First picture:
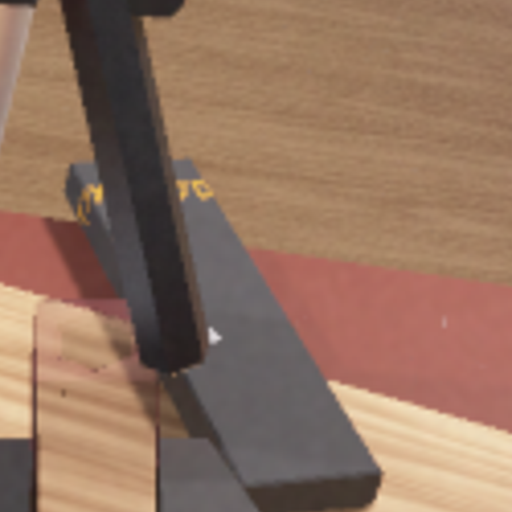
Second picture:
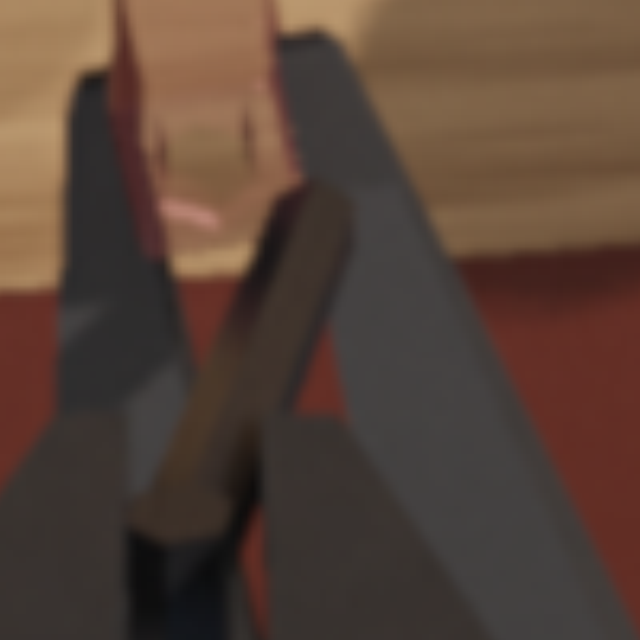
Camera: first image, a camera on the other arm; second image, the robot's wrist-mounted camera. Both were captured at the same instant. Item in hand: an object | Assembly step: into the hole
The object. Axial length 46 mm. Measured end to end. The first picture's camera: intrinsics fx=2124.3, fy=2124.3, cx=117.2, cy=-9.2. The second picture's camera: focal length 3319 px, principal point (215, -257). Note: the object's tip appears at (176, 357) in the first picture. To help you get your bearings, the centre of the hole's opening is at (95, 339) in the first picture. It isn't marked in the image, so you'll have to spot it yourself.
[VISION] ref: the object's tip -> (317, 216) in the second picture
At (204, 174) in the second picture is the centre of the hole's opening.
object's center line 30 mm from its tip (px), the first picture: (106, 32)
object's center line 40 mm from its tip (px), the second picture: (190, 534)
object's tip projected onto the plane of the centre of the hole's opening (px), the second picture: (316, 207)
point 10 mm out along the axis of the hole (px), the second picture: (206, 254)
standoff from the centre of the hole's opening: 1.2 mm
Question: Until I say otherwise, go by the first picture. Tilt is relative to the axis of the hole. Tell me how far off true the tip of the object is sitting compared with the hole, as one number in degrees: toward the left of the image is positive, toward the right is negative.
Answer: -11°
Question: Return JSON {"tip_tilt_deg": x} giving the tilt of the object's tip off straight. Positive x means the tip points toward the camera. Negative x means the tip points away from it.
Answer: {"tip_tilt_deg": 7}
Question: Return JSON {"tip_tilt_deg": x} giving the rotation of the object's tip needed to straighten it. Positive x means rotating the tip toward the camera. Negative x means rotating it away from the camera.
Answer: {"tip_tilt_deg": -7}
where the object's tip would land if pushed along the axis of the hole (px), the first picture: (176, 368)
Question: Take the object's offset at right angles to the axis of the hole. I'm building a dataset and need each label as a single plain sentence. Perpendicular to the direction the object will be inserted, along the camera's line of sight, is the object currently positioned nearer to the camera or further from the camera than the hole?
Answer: It is positioned nearer to the camera.
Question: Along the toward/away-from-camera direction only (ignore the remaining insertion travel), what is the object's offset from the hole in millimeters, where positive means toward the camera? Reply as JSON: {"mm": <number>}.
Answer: {"mm": 3.9}
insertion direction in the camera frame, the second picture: [-0.01, -0.39, 0.92]
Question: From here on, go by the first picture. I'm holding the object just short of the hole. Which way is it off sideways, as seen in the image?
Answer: Right.
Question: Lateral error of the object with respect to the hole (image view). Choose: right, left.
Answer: Right
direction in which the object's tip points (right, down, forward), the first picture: [0.19, 0.91, 0.36]
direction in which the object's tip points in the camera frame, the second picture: [0.20, -0.31, 0.93]
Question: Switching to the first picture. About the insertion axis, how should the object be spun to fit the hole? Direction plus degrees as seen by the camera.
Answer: CCW 10°
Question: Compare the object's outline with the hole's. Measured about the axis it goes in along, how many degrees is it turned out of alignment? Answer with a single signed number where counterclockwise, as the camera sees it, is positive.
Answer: -10 degrees
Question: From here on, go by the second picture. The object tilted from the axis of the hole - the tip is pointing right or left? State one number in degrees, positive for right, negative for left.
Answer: 12
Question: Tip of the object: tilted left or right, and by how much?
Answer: Right by 12°
